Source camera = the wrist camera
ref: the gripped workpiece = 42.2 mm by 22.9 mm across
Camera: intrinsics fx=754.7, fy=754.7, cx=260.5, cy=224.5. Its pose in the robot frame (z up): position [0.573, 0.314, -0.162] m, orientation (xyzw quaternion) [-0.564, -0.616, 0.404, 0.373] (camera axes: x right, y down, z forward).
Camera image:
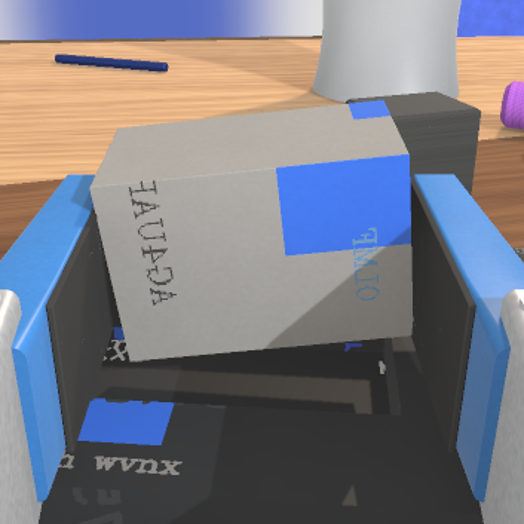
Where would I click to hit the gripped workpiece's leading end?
[269, 306]

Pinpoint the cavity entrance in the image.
[235, 346]

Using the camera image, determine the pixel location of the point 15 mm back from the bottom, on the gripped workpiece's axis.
[259, 224]

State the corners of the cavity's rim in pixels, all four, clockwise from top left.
[108, 293], [387, 306], [401, 415], [50, 395]

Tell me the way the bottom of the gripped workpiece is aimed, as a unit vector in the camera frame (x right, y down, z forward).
[0.11, 0.88, 0.46]

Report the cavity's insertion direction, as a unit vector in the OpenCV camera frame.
[0.00, 0.92, 0.40]

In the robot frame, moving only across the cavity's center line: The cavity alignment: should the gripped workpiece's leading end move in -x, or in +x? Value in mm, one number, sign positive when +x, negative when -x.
3.9

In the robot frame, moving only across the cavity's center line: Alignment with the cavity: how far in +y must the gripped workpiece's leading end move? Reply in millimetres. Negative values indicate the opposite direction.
-5.1

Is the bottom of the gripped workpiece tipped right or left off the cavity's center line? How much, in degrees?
7° right

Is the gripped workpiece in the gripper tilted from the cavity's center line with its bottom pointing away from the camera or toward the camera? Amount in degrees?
4° away

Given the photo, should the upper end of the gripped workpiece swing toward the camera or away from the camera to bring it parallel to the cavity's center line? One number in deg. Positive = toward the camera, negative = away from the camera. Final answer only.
-4

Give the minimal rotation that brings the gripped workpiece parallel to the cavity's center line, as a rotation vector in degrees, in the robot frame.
[-6, -4, 0]

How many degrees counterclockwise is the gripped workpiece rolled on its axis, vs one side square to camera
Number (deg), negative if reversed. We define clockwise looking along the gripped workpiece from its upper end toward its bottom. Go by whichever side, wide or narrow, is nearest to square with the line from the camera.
-3

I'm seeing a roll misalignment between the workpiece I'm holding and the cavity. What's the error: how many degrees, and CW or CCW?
5° CCW

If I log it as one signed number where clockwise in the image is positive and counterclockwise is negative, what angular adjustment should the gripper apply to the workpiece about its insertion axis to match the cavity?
5°

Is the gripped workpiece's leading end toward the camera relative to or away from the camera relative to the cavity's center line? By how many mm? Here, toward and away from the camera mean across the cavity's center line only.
3.4 mm away

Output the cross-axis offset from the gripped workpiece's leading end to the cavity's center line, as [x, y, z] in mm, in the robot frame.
[3.9, -5.1, 0.0]

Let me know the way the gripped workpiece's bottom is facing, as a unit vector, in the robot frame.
[-0.08, 0.11, -0.99]
